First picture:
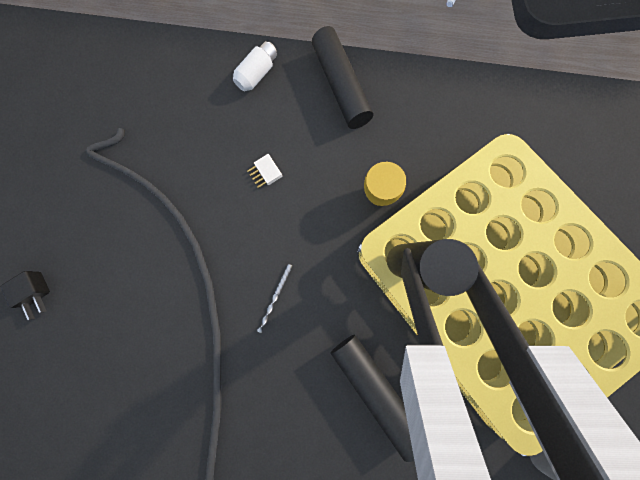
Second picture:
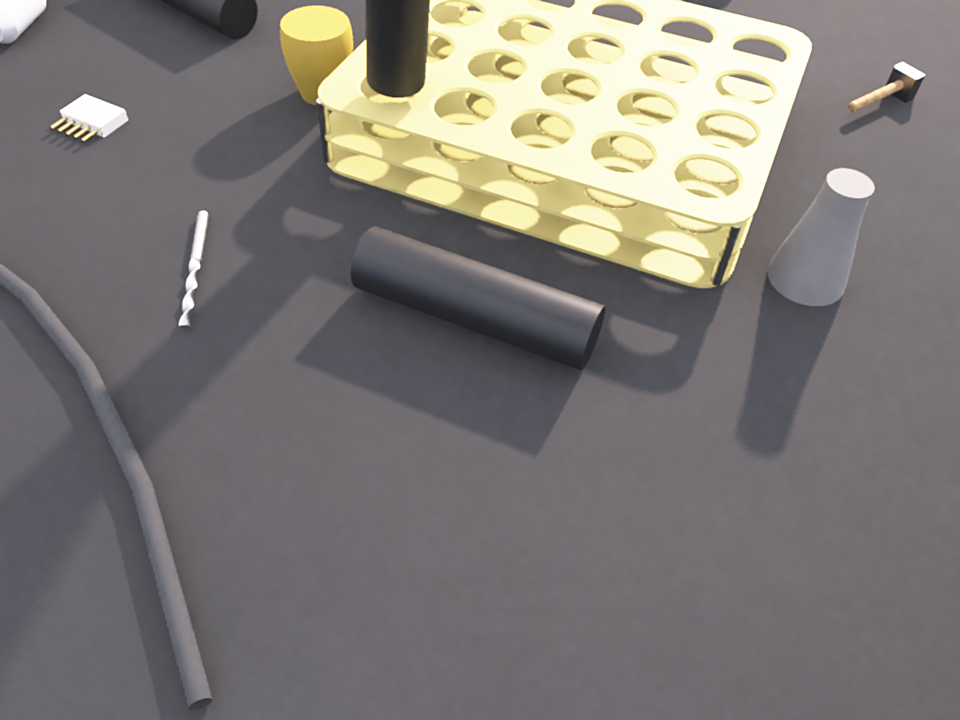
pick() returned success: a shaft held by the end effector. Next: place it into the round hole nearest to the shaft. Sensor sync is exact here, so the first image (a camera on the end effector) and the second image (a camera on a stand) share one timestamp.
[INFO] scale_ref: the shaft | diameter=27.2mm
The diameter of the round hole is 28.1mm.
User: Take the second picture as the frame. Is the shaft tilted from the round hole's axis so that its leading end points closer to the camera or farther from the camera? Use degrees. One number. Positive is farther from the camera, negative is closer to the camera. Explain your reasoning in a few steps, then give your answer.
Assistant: Leading end at (396, 78)
30 mm back along its center line: (397, 20)
If it were straight, that would be at (393, 16)
The difference has a component of 4.0 px closer to the camera
At about 1.19 px/mm, that's 4.0 / 1.19 = 3.4 mm
Its back end leans asin(3.4 / 30) = 7° that way, so its leading end points farther from the camera
So: 7
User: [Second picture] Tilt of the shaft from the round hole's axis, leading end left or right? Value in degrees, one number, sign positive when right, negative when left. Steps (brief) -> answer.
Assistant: Leading end at (396, 78)
30 mm back along its center line: (397, 20)
If it were straight, that would be at (393, 16)
The difference has a component of 3.5 px right
At about 2.33 px/mm, that's 3.5 / 2.33 = 1.5 mm
Its back end leans asin(1.5 / 30) = 3° that way, so its leading end points left
So: -3
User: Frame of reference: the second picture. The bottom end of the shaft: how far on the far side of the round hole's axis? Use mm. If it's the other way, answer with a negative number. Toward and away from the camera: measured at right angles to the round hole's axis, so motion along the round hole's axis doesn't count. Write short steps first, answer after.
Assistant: The second picture: leading end at (396, 78), round hole at (389, 84)
The first picture: leading end at (403, 260), round hole at (401, 251)
Let g be the gap along the axis, d the offset away from the second picture's camera, and s the offset to the right in the second picture
s ≈ 3.1 mm
In the second picture it looks 2.6 mm out along the axis: 0.85 g + 0.53 d = 2.6
In the first picture it looks -2.5 mm out along the axis: 0.23 g + 0.8 d + 0.55 s = -2.5
Solving: g = 7.7 mm, d = -7.5 mm
So: -7.5
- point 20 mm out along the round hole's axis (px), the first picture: (407, 248)
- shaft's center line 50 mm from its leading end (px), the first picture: (420, 263)
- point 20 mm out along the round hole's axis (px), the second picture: (387, 45)
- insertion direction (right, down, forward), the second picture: [-0.04, 0.64, 0.76]
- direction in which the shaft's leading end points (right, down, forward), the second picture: [-0.10, 0.55, 0.83]
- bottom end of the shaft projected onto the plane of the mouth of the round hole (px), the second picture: (396, 93)
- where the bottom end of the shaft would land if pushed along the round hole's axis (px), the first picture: (401, 261)
